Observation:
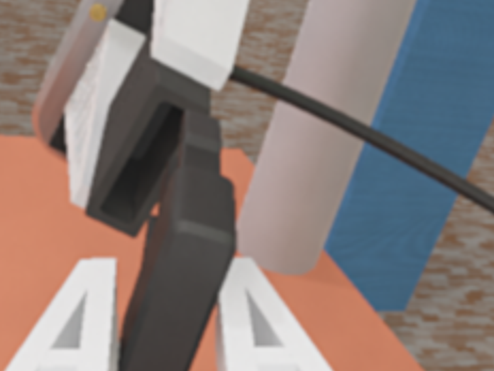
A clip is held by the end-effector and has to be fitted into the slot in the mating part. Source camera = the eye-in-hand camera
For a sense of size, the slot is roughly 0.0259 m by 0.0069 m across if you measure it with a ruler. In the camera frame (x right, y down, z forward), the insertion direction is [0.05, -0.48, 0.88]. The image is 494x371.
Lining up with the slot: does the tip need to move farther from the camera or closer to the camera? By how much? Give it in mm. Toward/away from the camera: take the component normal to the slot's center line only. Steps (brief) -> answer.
Tip at (182, 173), slot at (145, 164)
Gap along the axis ≈ 15.3 mm
Pushed straight in, it lands at (185, 136)
Its miss has a component of 31.3 px closer to the camera
Scale that way ≈ 4.98 px/mm
Offset = 31.3 / 4.98 = 6.3 mm
=> 6.3 mm farther
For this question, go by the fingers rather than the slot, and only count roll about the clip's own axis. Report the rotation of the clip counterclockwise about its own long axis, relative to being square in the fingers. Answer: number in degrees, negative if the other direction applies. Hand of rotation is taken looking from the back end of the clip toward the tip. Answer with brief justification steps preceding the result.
Across its tip, its midline runs from (165, 168) to (200, 179)
Square in the fingers, that would run from (164, 173) to (201, 174)
So it's rolled about 18° clockwise
=> -18
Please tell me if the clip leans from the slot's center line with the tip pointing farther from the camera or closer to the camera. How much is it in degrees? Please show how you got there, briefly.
If it were straight, the clip would be seen about 26° from end-on
It's seen about 24° from end-on
Its back end leans 26 - 24 = 2° closer to the camera, so its tip points farther from the camera
=> 2 deg farther
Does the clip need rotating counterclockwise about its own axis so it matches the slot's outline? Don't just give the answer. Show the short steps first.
Across its tip, its midline runs from (165, 168) to (200, 179)
Matched to the slot, that would run from (166, 165) to (198, 182)
So it's rolled about 11° counterclockwise
=> No
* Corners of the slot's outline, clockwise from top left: (161, 98), (195, 115), (130, 226), (98, 210)
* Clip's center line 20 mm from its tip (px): (178, 227)
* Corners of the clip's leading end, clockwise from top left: (185, 108), (221, 119), (179, 235), (146, 225)
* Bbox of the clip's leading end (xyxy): [146, 108, 221, 235]
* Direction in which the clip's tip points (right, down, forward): [0.05, -0.45, 0.89]
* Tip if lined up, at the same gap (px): (140, 203)
